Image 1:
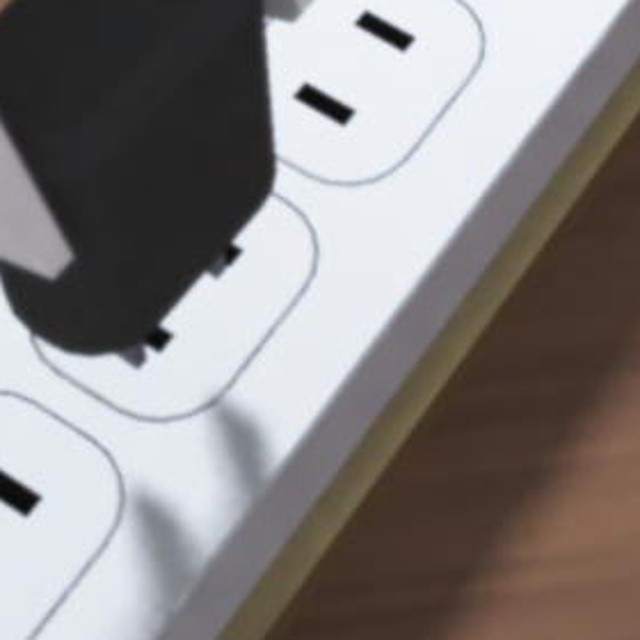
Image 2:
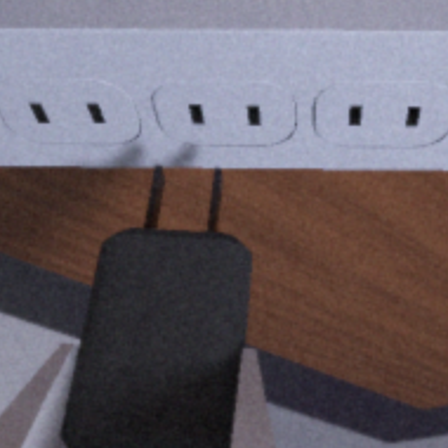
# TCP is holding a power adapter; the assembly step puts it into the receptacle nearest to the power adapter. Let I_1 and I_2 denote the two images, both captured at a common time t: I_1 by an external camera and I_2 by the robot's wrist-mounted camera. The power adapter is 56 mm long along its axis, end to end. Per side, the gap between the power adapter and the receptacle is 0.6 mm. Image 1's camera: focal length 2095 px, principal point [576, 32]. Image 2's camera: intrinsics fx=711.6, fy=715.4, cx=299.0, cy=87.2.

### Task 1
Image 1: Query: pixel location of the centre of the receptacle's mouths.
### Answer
[175, 284]
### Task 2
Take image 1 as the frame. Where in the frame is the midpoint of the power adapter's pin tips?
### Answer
[159, 304]
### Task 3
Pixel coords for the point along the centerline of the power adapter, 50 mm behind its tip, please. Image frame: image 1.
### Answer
[109, 52]
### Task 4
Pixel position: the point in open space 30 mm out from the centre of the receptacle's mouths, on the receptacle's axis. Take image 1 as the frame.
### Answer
[149, 144]
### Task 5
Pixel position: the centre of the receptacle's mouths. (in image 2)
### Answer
[225, 114]
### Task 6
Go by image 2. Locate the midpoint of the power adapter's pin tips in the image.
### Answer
[189, 172]
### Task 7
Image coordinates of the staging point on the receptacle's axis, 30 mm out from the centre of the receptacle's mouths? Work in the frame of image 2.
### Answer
[212, 240]
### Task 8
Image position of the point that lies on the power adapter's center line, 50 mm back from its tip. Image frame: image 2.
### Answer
[152, 423]
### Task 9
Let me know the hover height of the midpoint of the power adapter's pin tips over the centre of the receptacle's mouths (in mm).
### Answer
11.9 mm
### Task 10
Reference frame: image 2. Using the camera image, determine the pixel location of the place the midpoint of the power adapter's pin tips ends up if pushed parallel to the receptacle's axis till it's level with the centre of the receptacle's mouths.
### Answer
[195, 126]
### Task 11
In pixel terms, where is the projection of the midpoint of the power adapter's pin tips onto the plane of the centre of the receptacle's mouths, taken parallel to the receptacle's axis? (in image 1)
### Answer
[170, 354]
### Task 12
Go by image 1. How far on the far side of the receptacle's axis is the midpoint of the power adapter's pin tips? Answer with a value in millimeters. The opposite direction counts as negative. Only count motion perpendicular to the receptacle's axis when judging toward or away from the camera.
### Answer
-8.3
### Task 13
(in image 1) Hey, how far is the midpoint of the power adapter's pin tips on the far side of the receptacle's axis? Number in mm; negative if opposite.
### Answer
-8.3
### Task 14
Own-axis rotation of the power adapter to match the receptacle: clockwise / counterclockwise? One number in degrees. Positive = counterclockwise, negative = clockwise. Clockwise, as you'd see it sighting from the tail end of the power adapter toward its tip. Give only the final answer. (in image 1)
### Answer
2.5
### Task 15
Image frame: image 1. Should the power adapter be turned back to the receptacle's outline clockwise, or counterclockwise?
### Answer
counterclockwise
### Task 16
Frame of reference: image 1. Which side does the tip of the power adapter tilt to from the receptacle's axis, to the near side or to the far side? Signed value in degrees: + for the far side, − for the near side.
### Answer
2.0
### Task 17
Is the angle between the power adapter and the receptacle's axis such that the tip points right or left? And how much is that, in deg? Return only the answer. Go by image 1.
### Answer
Left, 0.2°
